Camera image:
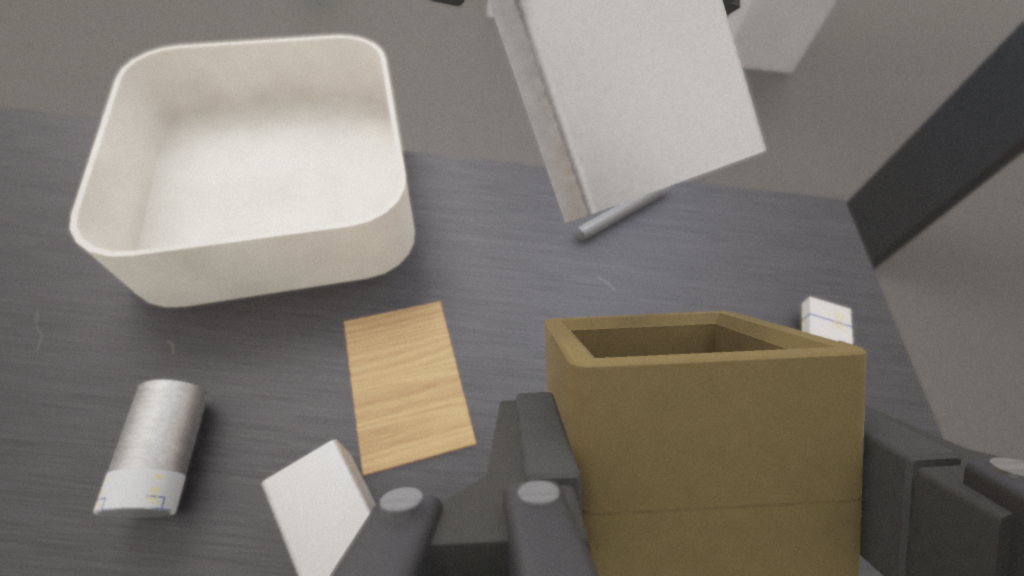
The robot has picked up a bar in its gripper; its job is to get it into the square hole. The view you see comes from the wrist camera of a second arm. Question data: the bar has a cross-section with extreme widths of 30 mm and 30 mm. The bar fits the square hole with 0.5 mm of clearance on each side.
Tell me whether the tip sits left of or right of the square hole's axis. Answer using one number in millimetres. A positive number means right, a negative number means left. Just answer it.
-3.2
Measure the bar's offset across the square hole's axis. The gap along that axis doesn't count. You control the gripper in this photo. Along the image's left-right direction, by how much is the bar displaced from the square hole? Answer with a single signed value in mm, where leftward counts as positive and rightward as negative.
+3.2 mm
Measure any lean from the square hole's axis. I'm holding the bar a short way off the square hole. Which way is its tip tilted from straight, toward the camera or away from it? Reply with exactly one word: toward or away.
away
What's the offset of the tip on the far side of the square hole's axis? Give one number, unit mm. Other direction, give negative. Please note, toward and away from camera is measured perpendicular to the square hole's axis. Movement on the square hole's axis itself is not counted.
+5.2
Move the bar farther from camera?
No
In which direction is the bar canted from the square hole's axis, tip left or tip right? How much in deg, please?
16° right
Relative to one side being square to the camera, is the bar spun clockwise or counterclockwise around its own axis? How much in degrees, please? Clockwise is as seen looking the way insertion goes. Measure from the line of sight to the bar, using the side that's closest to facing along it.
18° counterclockwise
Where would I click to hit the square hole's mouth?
[669, 330]
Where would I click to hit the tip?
[649, 192]
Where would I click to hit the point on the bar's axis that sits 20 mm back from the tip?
[615, 87]
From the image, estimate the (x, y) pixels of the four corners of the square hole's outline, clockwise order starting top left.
[570, 321], [715, 314], [812, 344], [603, 354]
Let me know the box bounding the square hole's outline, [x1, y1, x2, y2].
[570, 314, 812, 354]
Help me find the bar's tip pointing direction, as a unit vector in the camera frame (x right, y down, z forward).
[0.34, 0.93, 0.10]
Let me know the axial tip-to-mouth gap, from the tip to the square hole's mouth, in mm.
25.3
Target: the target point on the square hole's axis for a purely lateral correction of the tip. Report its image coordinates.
[668, 187]
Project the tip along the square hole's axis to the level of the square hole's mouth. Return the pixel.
[651, 325]
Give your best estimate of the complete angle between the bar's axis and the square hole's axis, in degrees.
18
